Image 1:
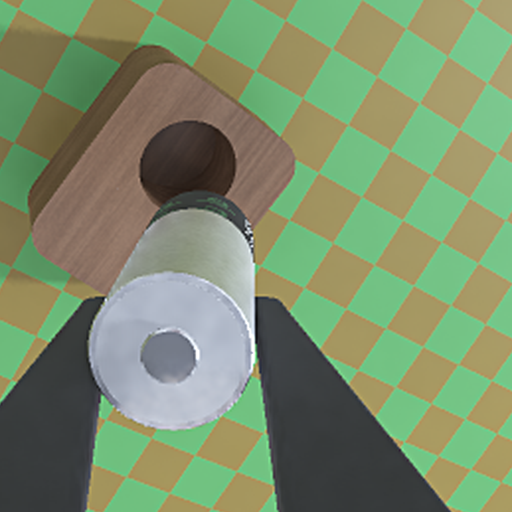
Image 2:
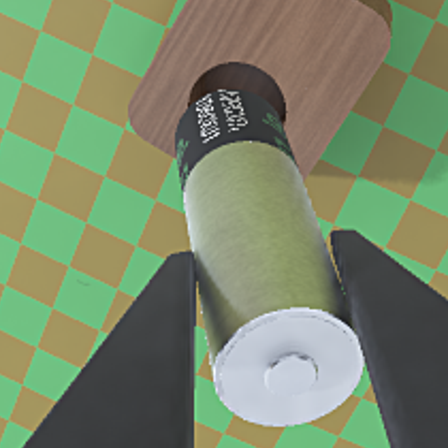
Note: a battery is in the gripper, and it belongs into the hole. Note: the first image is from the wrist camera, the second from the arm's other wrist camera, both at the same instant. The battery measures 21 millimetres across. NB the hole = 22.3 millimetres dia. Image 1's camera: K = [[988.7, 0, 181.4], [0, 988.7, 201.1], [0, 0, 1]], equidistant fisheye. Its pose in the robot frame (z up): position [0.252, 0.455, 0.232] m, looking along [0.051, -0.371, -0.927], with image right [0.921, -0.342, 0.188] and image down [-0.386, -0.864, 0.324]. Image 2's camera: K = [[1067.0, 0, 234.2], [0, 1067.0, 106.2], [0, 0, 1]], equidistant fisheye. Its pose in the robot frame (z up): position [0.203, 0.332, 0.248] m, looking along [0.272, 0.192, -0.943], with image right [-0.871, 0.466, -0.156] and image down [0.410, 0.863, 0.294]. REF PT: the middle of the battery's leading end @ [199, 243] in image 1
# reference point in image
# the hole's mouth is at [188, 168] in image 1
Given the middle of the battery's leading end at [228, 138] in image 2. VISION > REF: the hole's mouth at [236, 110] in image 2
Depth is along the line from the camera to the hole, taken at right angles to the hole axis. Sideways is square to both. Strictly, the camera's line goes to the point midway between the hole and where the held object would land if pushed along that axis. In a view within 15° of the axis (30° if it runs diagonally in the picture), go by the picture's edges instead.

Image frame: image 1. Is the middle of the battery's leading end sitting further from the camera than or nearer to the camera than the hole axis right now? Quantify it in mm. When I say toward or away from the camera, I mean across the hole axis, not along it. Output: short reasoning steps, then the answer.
Image 1: tip at [199, 243], hole at [188, 168]
Image 2: tip at [228, 138], hole at [236, 110]
Let g be the gap along the axis, d the offset away from image 1's camera, and s the offset to the right in image 1
s ≈ -6.1 mm
In image 1 it looks 13.4 mm out along the axis: 0.35 g + 0.94 d + 0.04 s = 13.4
In image 2 it looks 5.4 mm out along the axis: 0.33 g - 0.42 d + 0.84 s = 5.4
Solving: g = 34.2 mm, d = 1.8 mm
So: Further, 1.8 mm

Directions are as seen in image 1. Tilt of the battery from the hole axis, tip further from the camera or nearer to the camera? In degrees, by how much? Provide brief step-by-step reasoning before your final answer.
Tip at [199, 243]
50 mm back along its center line: [181, 312]
If it were straight, that would be at [268, 365]
The difference has a component of 82.5 px nearer to the camera
At about 5.89 px/mm, that's 82.5 / 5.89 = 14.0 mm
Its tail end leans asin(14.0 / 50) = 16° that way, so its tip points further from the camera
So: Further, 16°
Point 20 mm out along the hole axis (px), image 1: [207, 196]
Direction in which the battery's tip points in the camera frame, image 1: [0.07, -0.16, 0.99]
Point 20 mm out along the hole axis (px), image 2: [221, 139]
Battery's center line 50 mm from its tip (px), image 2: [268, 288]
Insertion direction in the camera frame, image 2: [0.16, -0.29, 0.94]
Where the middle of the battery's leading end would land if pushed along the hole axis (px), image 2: [253, 88]
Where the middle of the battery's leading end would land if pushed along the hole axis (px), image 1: [168, 189]
